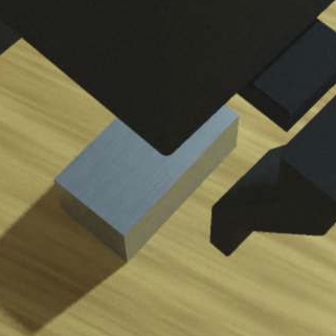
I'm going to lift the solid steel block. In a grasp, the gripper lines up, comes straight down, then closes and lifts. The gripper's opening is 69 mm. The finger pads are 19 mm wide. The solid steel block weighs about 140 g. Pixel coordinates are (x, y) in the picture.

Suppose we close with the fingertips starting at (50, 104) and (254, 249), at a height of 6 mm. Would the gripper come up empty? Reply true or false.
false
